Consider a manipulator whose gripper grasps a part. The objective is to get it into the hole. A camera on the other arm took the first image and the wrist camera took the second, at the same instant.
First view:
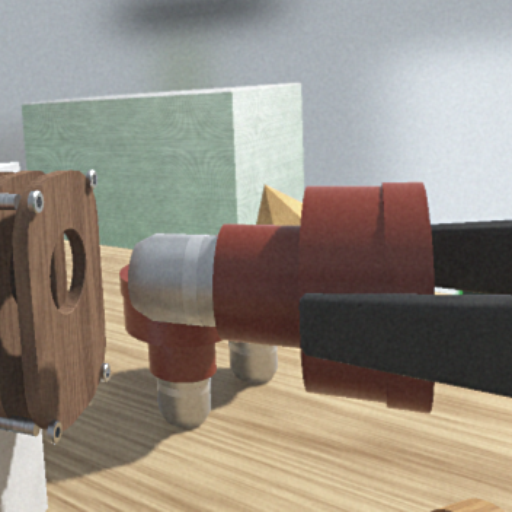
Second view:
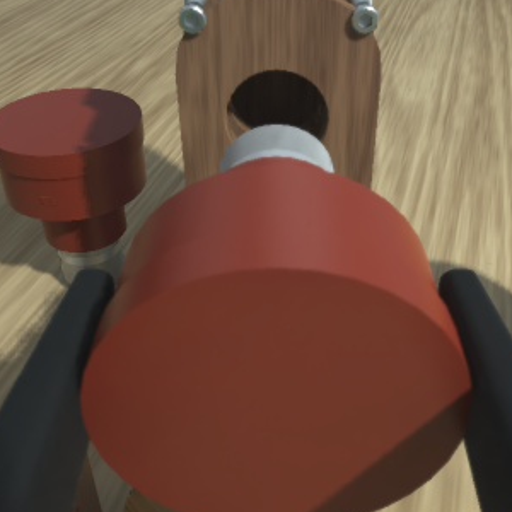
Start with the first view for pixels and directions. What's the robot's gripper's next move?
It's lined up and straight, so push it straight in.
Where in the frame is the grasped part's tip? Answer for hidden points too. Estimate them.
(139, 275)
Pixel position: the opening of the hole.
(69, 270)
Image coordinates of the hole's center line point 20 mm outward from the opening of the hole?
(126, 274)
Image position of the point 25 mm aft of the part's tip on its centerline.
(219, 280)
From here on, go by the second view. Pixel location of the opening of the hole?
(276, 119)
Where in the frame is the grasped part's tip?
(276, 164)
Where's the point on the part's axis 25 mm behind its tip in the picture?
(276, 223)
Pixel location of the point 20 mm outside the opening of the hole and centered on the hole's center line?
(276, 155)
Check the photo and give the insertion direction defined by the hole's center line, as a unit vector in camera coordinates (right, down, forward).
[0.00, -0.59, 0.81]
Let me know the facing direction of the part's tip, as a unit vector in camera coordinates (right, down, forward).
[0.00, -0.59, 0.81]
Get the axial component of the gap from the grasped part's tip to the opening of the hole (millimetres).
24.4 mm
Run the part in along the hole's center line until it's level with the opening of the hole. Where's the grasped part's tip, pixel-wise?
(276, 119)
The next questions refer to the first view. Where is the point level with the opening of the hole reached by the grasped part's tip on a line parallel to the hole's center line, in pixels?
(69, 270)
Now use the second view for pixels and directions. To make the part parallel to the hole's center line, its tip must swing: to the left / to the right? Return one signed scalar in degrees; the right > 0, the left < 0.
0
